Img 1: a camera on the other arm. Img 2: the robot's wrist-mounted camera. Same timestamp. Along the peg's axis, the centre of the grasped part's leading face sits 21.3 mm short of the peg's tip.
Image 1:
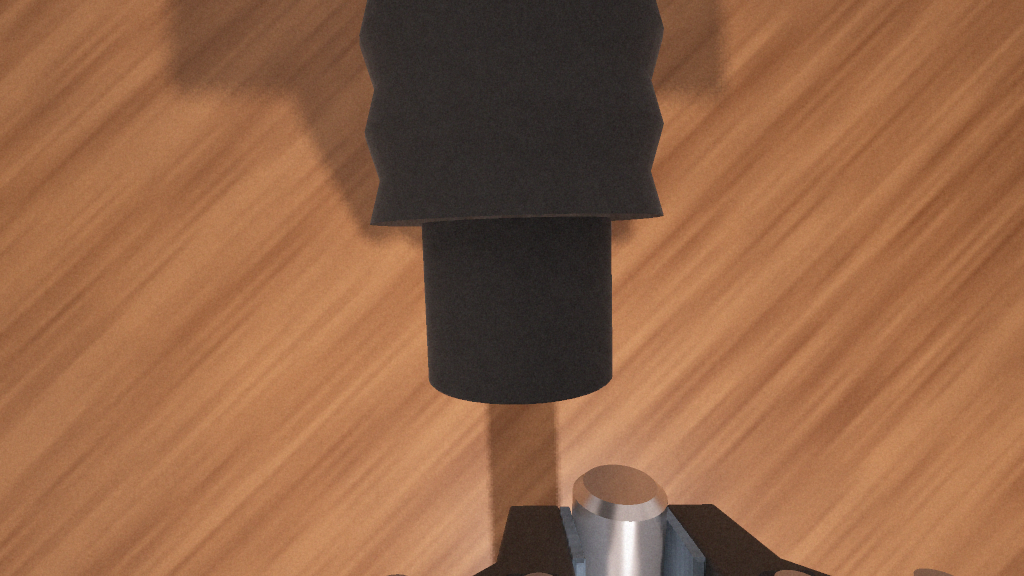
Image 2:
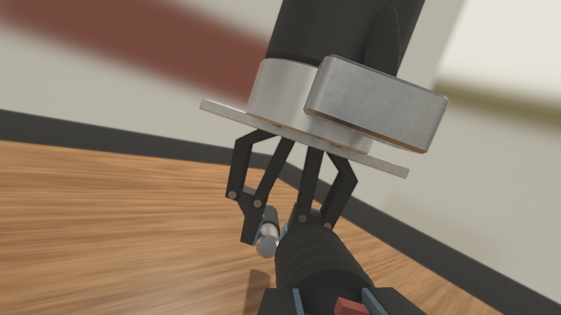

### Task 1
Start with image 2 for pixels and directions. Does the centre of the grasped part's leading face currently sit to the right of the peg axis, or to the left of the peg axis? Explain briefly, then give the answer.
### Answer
Leading end at (304, 244), peg at (267, 247)
Gap along the axis ≈ 21.3 mm
Pushed straight on, it lands at (300, 233)
Its miss has a component of 34.5 px to the right
Scale that way ≈ 1.76 px/mm
Offset = 34.5 / 1.76 = 19.6 mm
Final answer: right
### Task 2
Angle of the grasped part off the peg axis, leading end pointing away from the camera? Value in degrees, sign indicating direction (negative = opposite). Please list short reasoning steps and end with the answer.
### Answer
If it were straight, the grasped part would be seen about 17° from end-on
It's seen about 22° from end-on
Its rear end leans 22 - 17 = 5° further from the camera, so its leading end points nearer to the camera
Final answer: -5
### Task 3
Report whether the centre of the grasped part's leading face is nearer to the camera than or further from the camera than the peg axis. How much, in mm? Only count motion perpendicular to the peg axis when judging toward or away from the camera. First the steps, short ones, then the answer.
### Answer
Image 2: leading end at (304, 244), peg at (267, 247)
Image 1: leading end at (520, 375), peg at (619, 483)
Let g be the gap along the axis, d the offset away from image 2's camera, and s the offset to the right in image 2
s ≈ 19.7 mm
In image 2 it looks -1.6 mm out along the axis: 0.28 g + 0.94 d - 0.2 s = -1.6
In image 1 it looks 10.0 mm out along the axis: 0.86 g + 0.36 d - 0.35 s = 10.0
Solving: g = 21.3 mm, d = -3.8 mm
Final answer: 3.8 mm nearer
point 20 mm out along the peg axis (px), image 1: (625, 351)
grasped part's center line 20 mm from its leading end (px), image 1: (515, 196)
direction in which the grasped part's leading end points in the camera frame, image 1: [0.03, 0.99, 0.10]
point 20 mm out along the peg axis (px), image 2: (267, 259)
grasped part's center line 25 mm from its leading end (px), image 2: (313, 267)
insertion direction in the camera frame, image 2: [-0.04, 0.03, 1.00]
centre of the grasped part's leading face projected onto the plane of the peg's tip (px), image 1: (519, 544)
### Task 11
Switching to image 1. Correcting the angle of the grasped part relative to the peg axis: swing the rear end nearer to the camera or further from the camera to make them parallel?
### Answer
nearer
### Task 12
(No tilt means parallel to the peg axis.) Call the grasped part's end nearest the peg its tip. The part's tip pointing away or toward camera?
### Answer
toward
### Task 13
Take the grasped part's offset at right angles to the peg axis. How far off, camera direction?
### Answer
15.3 mm too close to the camera.
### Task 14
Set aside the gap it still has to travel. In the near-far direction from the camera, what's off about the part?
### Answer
It's too near the camera.
